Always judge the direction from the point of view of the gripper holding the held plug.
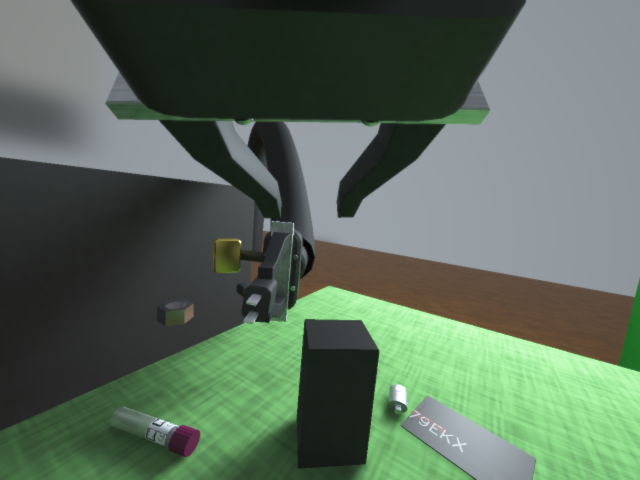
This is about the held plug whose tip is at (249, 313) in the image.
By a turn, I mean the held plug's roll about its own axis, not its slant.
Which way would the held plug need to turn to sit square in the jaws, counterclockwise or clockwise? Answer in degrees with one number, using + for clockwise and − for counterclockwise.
5
